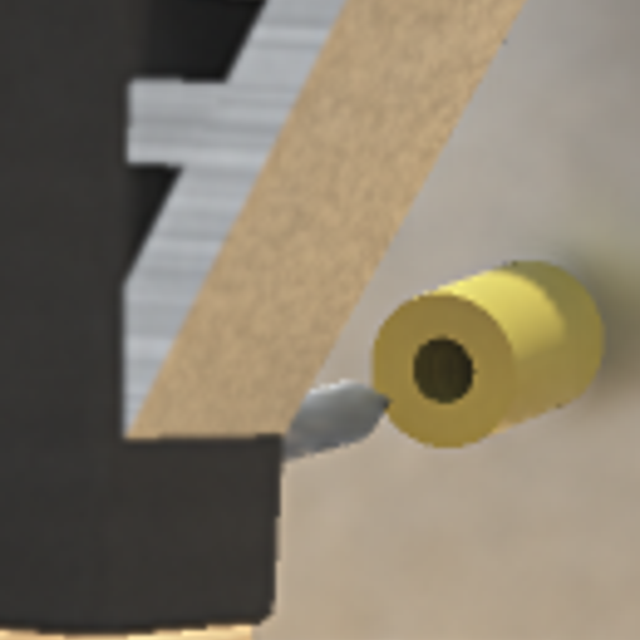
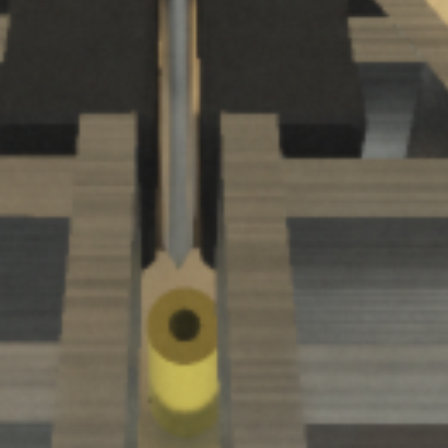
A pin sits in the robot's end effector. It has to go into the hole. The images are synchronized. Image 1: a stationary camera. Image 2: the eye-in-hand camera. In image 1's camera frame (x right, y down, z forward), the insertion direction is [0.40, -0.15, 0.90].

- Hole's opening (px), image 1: (443, 370)
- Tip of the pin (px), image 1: (386, 401)
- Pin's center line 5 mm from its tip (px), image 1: (346, 412)
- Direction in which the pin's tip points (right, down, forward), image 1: [0.41, -0.11, 0.91]
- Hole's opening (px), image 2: (184, 325)
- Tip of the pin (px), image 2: (178, 267)
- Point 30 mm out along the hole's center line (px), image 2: (182, 120)
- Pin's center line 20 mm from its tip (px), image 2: (178, 135)
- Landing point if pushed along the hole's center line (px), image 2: (179, 323)
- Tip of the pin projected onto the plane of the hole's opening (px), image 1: (453, 375)
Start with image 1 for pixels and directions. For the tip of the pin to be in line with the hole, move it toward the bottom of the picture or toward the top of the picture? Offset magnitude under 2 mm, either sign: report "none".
none
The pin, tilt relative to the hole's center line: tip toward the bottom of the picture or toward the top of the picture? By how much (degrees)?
Down, 2°
